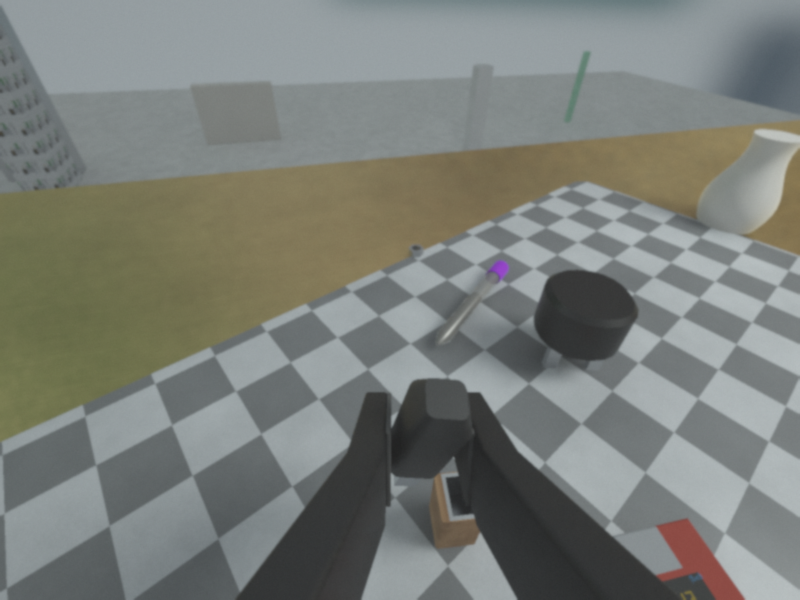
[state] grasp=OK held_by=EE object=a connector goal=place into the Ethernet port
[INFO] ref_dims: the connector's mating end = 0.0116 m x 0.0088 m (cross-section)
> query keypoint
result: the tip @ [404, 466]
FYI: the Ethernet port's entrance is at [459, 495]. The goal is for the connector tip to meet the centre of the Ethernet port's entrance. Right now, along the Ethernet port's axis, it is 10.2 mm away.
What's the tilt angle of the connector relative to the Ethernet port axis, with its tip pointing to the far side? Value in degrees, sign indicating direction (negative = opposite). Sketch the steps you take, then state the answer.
Tip at [404, 466]
50 mm back along its center line: [444, 401]
If it were straight, that would be at [410, 364]
The difference has a component of 24.9 px to the near side
At about 3.59 px/mm, that's 24.9 / 3.59 = 6.9 mm
Its top leans asin(6.9 / 50) = 8° that way, so its tip points to the far side
Final answer: +8

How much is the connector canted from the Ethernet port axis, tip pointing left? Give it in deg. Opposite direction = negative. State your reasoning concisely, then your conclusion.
Tip at [404, 466]
50 mm back along its center line: [444, 401]
If it were straight, that would be at [410, 364]
The difference has a component of 41.4 px right
At about 4.46 px/mm, that's 41.4 / 4.46 = 9.3 mm
Its top leans asin(9.3 / 50) = 11° that way, so its tip points left
Final answer: +11

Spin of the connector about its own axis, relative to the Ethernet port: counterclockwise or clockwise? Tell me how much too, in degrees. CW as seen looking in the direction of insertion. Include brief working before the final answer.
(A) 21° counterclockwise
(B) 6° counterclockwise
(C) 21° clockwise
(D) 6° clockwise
Across its tip, its midline runs from [390, 465] to [417, 467]
Matched to the Ethernet port, that would run from [390, 467] to [417, 466]
So it's rolled about 6° clockwise
Final answer: D

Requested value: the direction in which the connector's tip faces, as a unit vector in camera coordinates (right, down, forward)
[-0.17, 0.62, 0.76]

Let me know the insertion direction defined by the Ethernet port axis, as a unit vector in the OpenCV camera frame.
[-0.02, 0.76, 0.65]

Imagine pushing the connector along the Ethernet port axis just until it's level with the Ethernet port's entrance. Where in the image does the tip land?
[403, 481]
